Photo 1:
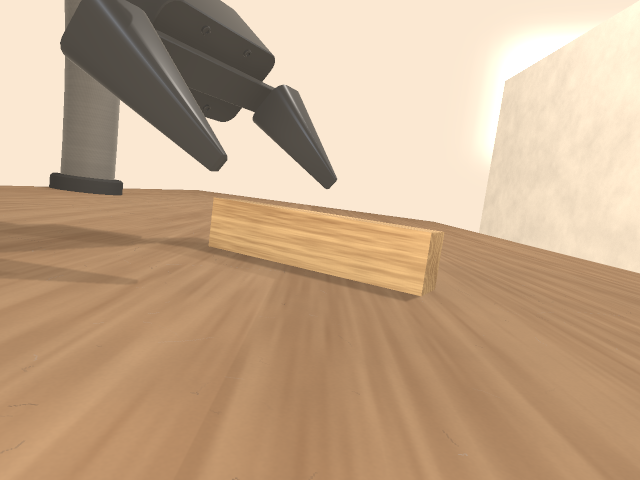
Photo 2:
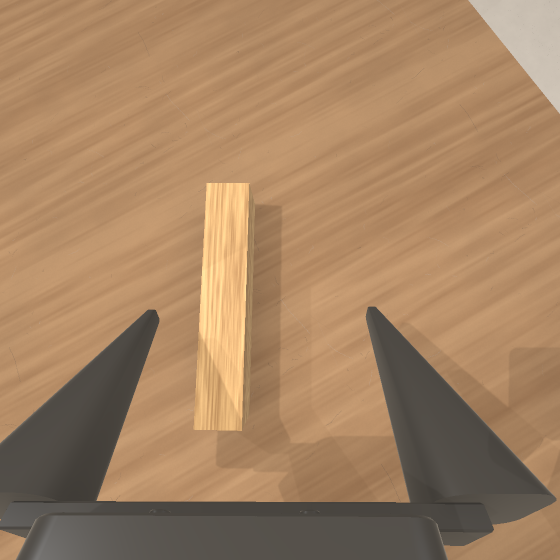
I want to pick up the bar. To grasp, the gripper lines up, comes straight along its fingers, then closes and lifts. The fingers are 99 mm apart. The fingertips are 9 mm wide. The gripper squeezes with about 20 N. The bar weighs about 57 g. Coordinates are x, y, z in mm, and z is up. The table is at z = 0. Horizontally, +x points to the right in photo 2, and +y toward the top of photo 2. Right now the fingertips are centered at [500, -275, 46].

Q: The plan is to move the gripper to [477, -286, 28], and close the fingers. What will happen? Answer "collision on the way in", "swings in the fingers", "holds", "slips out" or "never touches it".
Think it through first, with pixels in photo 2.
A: Open fingertips: [129, 336] and [315, 334]
Their height above the table: 28 mm
Way in: clear.
The fingers overlap it by 8 mm from their tips.
Width at the pads: 24 mm
Once gripped, the pads press on it head-on.
Weight: about 57 g
Center of mass: [228, 301]
The pads can hold that.
Answer: holds
